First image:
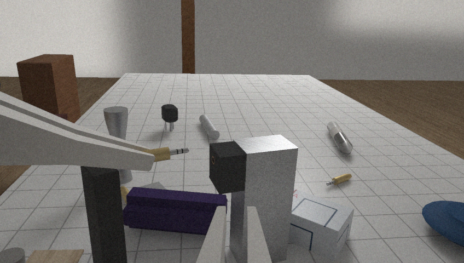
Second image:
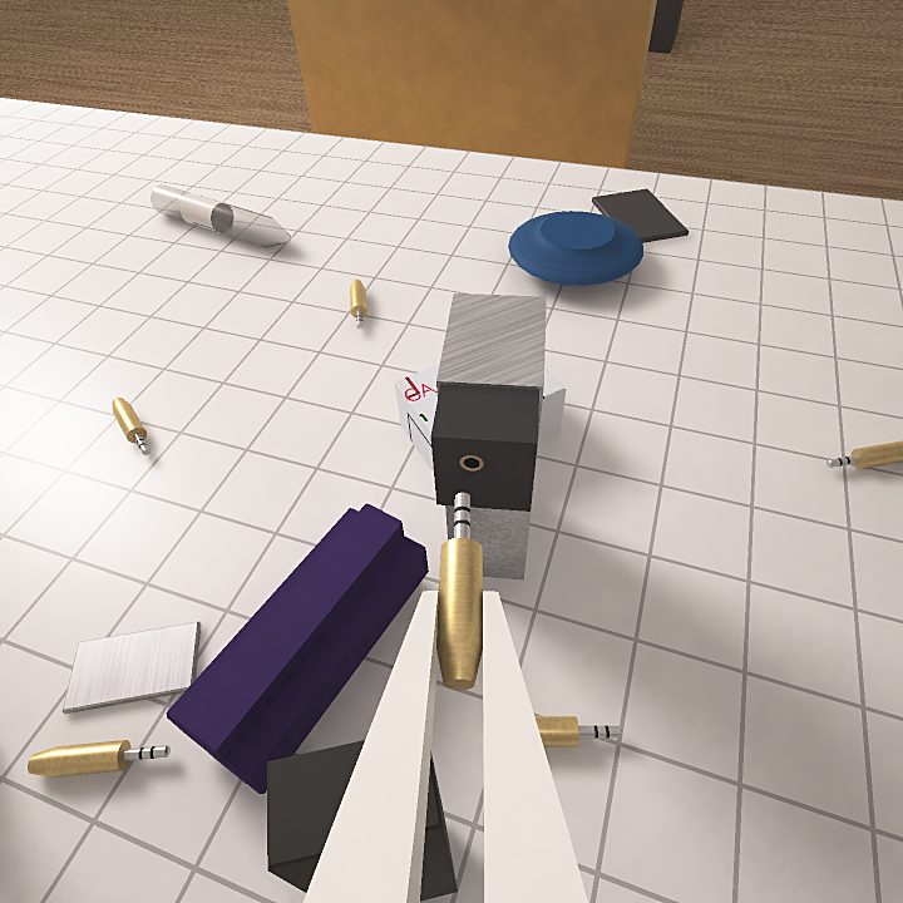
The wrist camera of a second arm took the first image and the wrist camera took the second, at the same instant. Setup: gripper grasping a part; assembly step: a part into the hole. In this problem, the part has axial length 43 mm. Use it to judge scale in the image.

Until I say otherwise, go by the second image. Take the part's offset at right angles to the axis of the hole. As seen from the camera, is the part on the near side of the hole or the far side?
near
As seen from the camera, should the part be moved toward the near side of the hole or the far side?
far
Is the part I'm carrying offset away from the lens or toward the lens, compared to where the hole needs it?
It's offset toward the lens.
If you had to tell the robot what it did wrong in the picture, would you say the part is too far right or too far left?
I'd say it's too far left.
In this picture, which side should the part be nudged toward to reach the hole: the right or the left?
It should be nudged toward the right.
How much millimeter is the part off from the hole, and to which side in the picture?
1.2 mm to the left
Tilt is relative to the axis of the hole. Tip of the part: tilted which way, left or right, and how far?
5° to the left
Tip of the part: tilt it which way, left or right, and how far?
5° to the right
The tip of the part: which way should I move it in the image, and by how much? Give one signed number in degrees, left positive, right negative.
-5°
